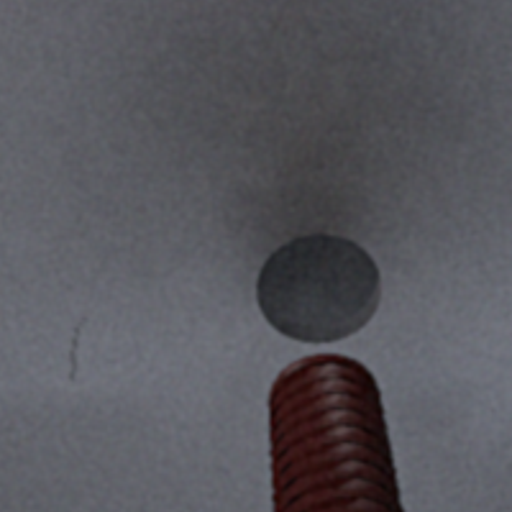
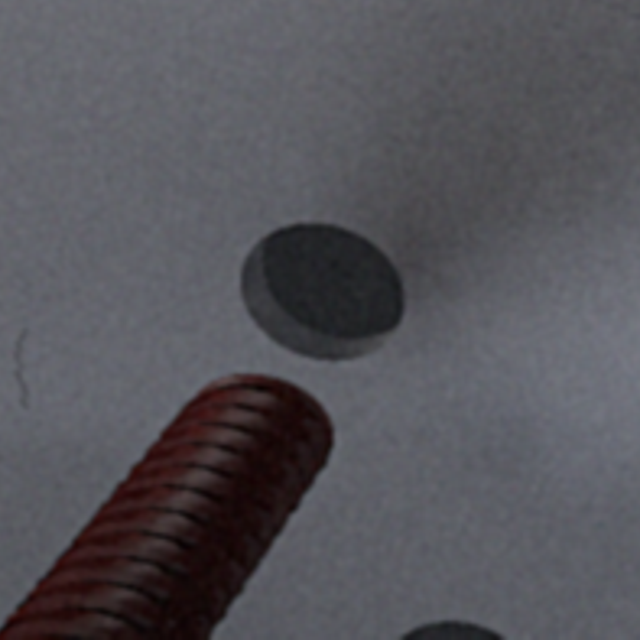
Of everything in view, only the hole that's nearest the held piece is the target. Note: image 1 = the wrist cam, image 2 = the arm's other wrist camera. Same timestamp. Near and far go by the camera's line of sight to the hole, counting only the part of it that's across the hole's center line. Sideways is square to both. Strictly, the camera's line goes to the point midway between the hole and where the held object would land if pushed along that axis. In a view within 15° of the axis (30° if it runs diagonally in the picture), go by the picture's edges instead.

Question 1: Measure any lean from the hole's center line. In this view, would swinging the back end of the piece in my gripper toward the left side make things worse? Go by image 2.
No

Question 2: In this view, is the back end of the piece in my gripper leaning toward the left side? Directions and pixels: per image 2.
No

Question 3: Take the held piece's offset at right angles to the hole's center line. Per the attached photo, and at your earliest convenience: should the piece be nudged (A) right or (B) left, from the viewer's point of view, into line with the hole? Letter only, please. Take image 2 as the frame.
B

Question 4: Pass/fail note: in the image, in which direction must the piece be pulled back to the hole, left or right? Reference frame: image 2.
Left

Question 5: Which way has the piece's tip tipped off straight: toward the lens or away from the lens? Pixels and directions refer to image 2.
Toward the lens, by 2°.

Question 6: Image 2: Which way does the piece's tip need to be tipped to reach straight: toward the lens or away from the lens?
Away from the lens, by 2°.

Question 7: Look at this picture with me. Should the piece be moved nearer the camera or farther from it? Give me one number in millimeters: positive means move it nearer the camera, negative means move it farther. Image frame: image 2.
+3 mm

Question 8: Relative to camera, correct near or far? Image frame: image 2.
Near
